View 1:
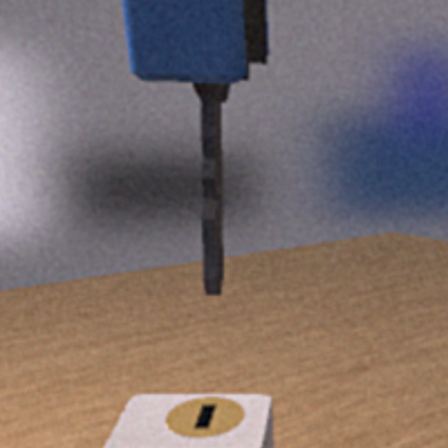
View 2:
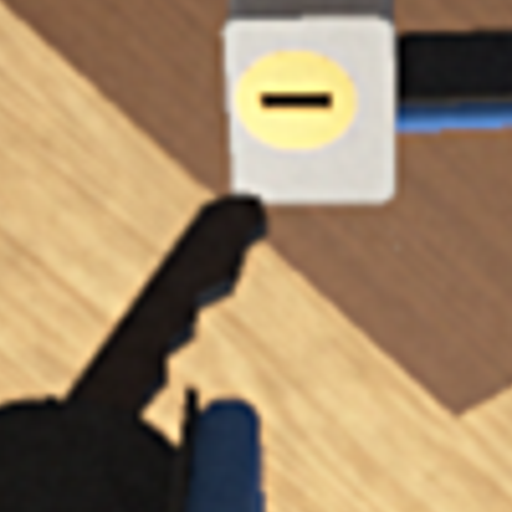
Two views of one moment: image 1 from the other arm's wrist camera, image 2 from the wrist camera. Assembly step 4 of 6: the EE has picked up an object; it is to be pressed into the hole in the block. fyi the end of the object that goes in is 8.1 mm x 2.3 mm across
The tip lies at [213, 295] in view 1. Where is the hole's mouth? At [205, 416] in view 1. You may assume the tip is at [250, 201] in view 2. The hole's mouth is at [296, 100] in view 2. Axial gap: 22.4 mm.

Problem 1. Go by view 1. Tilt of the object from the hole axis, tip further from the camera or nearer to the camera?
nearer
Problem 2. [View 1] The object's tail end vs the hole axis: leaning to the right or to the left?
right
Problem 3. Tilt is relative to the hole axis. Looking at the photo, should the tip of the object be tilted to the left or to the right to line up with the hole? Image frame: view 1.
To the right.
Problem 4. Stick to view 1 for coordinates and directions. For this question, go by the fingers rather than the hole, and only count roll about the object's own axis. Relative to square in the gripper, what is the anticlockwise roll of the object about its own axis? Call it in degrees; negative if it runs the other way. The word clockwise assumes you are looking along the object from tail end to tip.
0
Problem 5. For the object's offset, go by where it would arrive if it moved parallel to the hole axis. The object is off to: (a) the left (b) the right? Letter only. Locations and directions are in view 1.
b
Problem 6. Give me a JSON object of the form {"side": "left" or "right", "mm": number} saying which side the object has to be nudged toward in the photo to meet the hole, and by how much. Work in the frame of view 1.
{"side": "left", "mm": 3}
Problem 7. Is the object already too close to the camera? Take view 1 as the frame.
No
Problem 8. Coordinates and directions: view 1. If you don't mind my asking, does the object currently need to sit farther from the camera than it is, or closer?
closer
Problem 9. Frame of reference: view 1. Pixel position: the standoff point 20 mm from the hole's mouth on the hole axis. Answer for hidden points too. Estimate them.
[195, 316]
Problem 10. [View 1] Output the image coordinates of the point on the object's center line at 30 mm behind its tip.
[210, 118]
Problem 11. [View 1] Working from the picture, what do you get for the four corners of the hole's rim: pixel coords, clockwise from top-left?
[202, 404], [217, 404], [208, 429], [193, 429]
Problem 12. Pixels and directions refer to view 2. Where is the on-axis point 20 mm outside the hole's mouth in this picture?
[287, 206]
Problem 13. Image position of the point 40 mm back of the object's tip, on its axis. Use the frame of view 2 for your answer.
[65, 474]
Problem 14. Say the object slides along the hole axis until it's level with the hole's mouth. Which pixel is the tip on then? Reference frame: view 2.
[263, 83]
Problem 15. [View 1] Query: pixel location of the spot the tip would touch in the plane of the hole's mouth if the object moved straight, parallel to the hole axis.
[222, 405]
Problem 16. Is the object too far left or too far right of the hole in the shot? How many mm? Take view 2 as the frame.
Left, 4 mm
